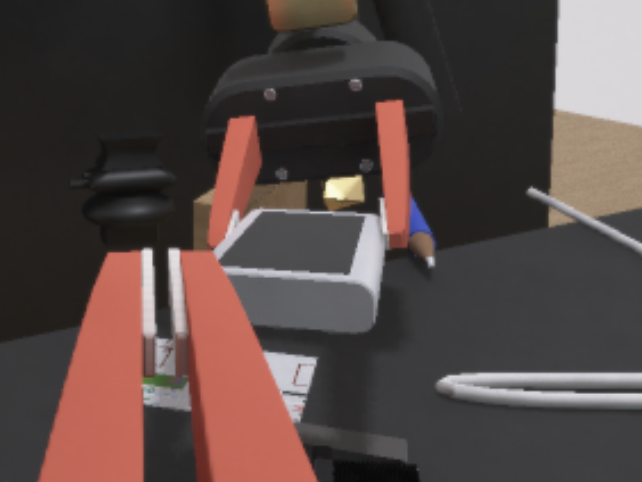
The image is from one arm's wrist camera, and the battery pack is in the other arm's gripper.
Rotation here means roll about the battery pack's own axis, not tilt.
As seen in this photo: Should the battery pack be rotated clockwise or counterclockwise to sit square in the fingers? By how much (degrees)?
Counterclockwise, 7°

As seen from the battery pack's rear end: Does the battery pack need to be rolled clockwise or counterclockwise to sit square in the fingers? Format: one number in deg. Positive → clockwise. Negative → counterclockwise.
7

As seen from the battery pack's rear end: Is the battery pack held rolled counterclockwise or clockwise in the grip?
Counterclockwise

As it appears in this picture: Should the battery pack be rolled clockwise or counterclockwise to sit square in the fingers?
Counterclockwise
